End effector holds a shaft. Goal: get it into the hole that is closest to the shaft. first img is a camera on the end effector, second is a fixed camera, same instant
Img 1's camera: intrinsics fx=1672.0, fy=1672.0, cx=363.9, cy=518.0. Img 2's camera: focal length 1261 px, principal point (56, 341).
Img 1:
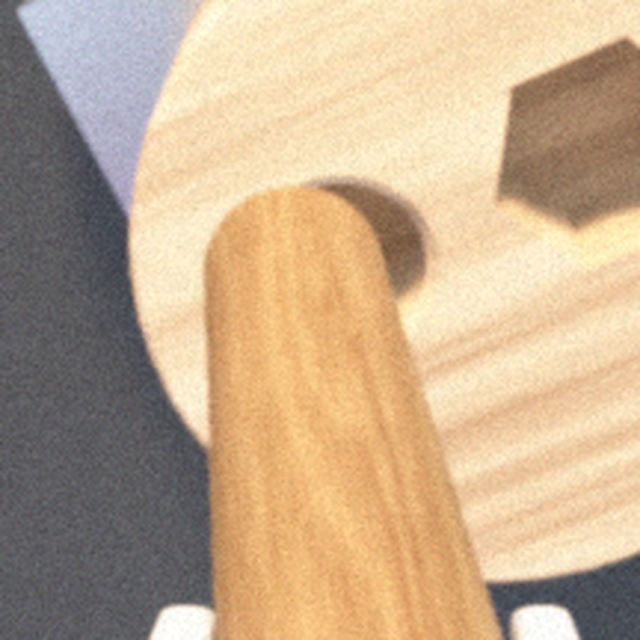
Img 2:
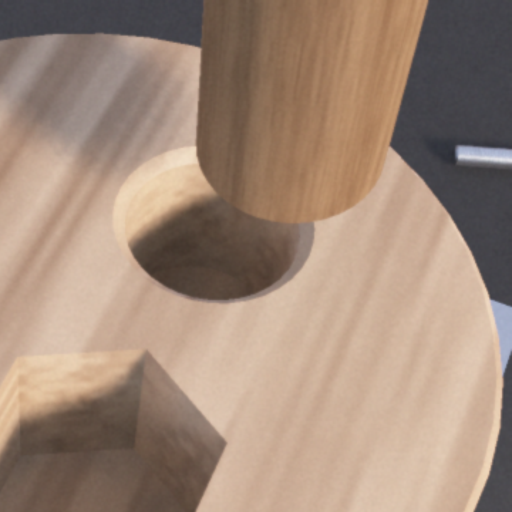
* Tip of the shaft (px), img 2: (289, 146)
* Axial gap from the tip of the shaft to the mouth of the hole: 17.0 mm
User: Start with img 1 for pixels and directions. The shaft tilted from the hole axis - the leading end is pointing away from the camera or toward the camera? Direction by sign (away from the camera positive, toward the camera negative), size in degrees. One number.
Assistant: 1
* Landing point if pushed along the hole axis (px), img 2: (272, 219)
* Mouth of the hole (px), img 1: (342, 269)
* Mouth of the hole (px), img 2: (213, 221)
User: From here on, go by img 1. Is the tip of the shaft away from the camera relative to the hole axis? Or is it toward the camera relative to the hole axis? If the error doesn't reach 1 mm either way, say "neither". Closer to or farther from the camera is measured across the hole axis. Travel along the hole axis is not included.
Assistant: Toward
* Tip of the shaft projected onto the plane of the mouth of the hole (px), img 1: (297, 235)
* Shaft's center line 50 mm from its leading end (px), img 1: (316, 409)
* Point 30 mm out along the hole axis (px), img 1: (340, 341)
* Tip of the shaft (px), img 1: (293, 273)
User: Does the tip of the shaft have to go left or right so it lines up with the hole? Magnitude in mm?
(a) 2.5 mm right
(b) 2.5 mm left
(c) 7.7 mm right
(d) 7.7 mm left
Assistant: c
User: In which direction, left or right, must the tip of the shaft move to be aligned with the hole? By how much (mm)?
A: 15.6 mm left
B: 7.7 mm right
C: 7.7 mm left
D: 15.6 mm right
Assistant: B
